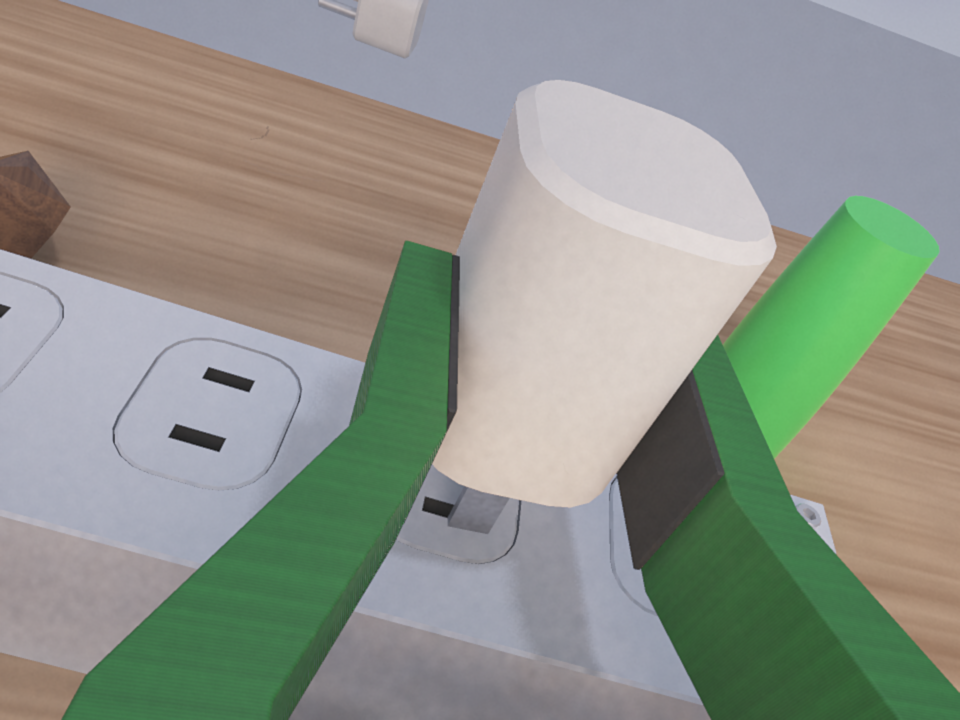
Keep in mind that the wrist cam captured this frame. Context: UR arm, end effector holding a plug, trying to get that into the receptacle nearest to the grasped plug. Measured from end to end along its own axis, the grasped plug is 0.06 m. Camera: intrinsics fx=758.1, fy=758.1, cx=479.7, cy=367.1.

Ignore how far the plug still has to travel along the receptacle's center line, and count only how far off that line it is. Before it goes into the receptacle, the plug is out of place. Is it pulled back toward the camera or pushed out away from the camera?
Pulled back

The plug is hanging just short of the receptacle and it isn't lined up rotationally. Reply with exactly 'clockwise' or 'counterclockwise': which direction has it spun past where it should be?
counterclockwise

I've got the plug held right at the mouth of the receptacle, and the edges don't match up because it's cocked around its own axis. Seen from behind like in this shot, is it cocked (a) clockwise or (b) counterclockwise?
b

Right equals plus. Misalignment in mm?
3.0 mm

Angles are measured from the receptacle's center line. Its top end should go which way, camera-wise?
Toward the camera.

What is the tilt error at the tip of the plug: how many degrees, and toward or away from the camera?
2° toward the camera

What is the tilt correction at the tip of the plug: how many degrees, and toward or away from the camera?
2° away from the camera
